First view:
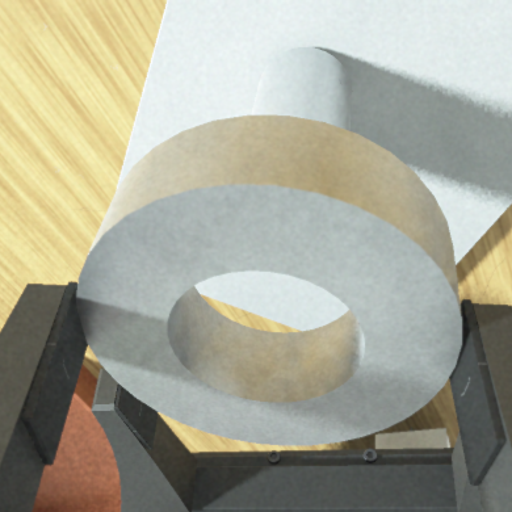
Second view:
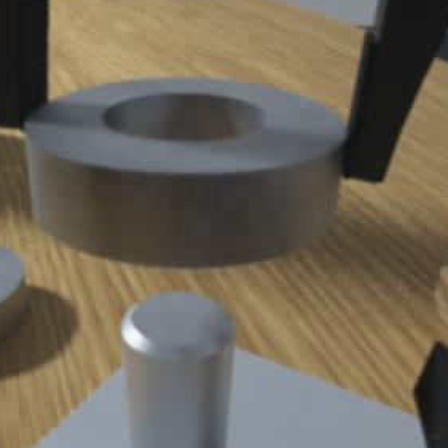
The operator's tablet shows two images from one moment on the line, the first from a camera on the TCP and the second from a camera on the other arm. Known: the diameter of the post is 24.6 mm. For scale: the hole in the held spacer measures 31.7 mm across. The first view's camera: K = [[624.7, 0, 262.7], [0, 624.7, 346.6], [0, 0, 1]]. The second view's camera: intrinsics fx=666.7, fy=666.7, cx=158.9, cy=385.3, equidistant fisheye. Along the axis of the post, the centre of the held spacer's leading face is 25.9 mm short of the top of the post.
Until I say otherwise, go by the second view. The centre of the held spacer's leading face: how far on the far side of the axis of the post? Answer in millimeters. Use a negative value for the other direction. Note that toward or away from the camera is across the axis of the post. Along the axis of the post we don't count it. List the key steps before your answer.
The second view: leading end at x=184, y=194, post at x=178, y=317
The first view: leading end at x=275, y=272, post at x=287, y=210
Let g be the gap along the axis, d the offset away from the second view's camera, and s the offset to the right in the second view
s ≈ 0.9 mm
In the second view it looks 24.8 mm out along the axis: 0.82 g + 0.57 d = 24.8
In the first view it looks 10.9 mm out along the axis: 0.61 g - 0.77 d - 0.19 s = 10.9
Solving: g = 25.9 mm, d = 6.2 mm
So: 6.2
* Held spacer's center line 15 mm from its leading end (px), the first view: x=266, y=335
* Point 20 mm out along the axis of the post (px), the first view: x=278, y=275
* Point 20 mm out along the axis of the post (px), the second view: x=179, y=233
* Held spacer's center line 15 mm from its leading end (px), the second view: x=185, y=123
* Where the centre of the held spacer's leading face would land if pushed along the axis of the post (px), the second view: x=183, y=301
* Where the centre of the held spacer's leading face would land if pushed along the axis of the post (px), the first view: x=288, y=186
